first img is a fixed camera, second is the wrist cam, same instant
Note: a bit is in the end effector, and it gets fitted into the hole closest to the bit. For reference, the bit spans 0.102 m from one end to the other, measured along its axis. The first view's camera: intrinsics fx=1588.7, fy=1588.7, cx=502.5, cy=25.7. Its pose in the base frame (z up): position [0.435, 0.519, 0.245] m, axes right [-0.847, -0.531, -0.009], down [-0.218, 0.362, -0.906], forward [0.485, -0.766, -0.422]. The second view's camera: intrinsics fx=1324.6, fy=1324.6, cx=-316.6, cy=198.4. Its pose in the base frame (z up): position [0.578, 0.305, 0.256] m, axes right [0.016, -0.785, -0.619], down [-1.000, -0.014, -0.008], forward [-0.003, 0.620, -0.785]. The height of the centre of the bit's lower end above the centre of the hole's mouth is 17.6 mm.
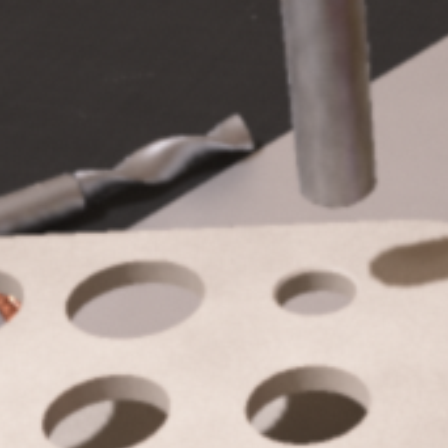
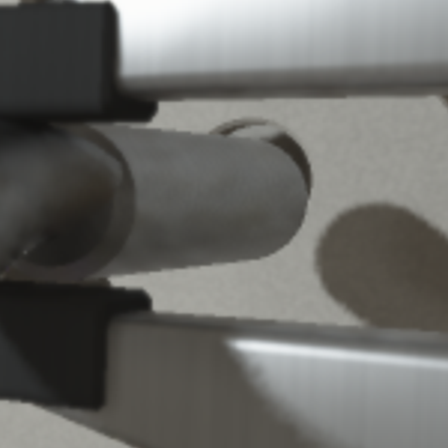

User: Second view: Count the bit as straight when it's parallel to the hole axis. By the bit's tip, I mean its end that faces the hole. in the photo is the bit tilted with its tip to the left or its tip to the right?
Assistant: right
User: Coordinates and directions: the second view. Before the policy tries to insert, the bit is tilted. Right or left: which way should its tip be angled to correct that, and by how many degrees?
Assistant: Left, 2.4 degrees
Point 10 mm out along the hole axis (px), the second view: (222, 178)
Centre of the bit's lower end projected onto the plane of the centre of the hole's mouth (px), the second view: (290, 200)
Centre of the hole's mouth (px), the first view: (316, 290)
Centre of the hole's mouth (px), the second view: (248, 180)
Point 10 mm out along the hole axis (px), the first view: (312, 239)
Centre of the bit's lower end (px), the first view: (338, 190)
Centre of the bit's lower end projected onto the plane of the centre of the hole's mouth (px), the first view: (343, 280)
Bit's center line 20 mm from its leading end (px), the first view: (329, 83)
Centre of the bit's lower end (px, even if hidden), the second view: (245, 199)
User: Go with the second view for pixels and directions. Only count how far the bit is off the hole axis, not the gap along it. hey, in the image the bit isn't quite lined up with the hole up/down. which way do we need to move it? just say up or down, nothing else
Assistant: up
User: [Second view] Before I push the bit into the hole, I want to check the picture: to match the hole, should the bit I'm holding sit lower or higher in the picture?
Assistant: higher
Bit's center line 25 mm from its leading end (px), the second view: (153, 200)
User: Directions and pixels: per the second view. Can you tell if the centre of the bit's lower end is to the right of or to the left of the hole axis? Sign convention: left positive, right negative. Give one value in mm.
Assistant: -4
